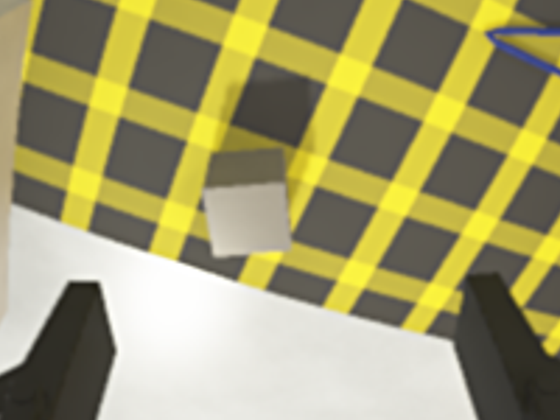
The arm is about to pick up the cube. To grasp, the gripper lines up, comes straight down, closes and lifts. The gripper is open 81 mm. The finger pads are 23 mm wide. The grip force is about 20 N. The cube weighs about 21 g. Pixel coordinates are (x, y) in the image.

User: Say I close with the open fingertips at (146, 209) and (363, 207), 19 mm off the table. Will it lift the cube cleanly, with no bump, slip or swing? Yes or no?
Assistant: Yes
